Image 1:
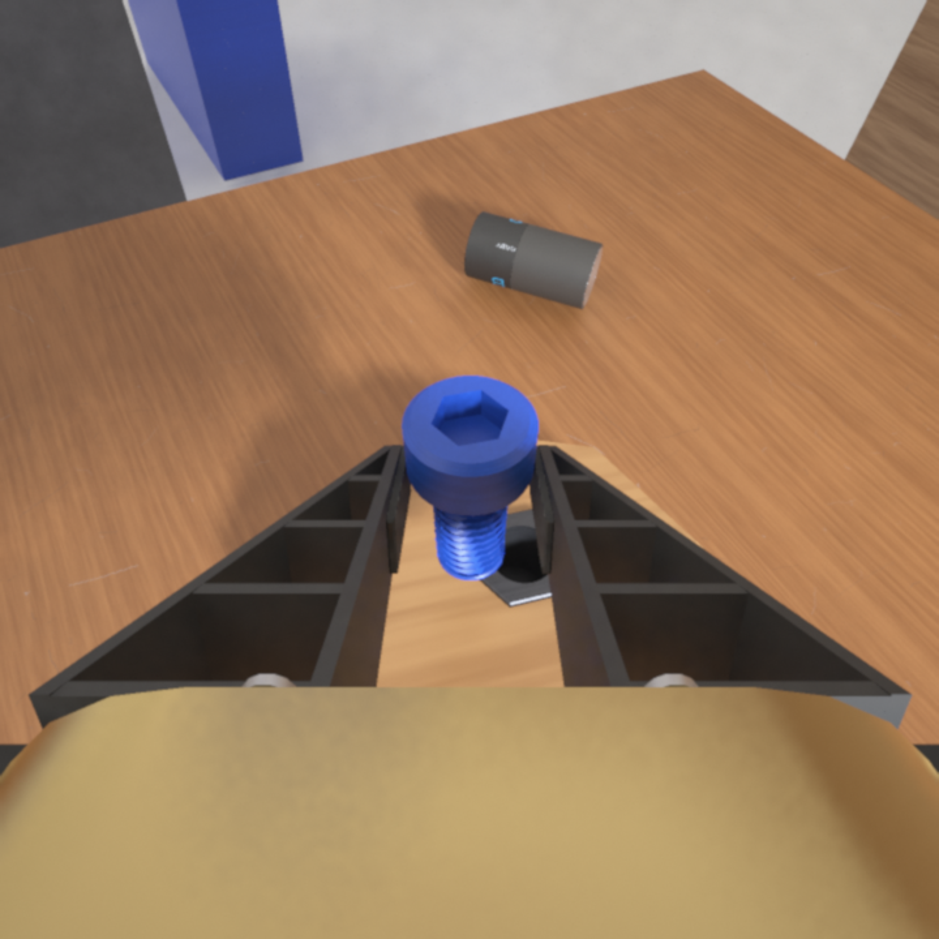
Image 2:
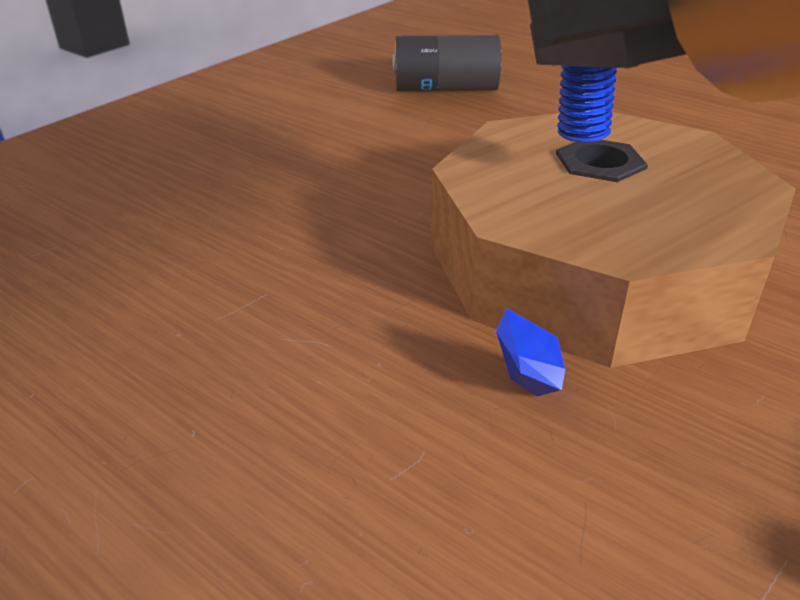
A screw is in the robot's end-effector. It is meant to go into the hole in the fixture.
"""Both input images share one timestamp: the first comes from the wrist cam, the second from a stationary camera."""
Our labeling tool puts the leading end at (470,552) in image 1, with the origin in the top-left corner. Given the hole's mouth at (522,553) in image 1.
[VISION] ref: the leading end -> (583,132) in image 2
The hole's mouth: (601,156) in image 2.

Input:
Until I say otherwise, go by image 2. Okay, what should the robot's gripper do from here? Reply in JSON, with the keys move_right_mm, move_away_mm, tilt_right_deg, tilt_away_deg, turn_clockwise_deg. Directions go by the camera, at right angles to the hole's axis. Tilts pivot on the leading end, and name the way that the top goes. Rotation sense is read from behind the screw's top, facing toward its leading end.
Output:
{"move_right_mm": 6.5, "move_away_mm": 14.9, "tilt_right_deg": 4, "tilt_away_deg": 0, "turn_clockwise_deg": 0}
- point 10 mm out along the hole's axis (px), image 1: (527,533)
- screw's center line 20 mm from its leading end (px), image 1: (470,501)
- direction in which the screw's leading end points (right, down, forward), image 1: [0.00, 0.61, 0.79]
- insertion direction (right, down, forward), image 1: [-0.05, 0.57, 0.82]
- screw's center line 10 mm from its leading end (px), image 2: (586,100)
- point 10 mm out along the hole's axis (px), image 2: (606,126)
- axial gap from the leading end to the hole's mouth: 13.8 mm
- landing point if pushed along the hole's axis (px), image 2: (577,174)
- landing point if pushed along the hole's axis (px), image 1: (467,579)
